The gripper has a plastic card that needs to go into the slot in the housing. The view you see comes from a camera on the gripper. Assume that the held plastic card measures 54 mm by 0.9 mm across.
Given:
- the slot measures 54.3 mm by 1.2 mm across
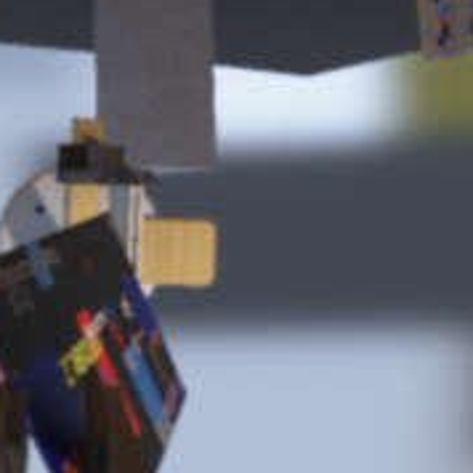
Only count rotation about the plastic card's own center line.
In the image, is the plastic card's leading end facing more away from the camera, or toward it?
Away
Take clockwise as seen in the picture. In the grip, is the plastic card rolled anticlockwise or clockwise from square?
Anticlockwise
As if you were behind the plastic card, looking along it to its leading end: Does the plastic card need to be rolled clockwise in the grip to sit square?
Yes
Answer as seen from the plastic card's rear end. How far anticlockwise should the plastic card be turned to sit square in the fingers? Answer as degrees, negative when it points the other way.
-26
